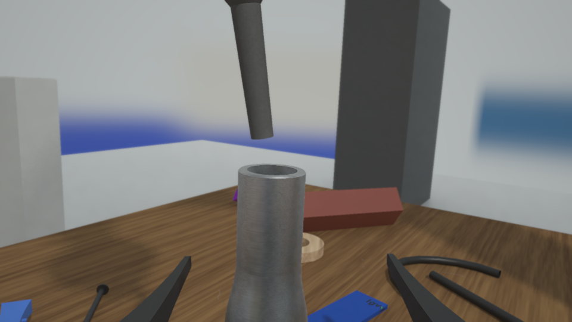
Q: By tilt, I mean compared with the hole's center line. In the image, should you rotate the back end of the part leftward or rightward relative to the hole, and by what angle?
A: Rightward, 9°
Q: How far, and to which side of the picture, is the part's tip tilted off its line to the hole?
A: 9° to the right
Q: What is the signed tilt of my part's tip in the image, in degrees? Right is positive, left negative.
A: 9°
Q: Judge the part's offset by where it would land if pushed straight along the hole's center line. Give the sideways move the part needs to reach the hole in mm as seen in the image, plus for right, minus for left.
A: +3.3 mm
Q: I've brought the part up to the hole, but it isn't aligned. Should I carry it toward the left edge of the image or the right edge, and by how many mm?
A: The right edge, 3.3 mm
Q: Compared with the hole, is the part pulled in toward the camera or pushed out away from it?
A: Pushed out
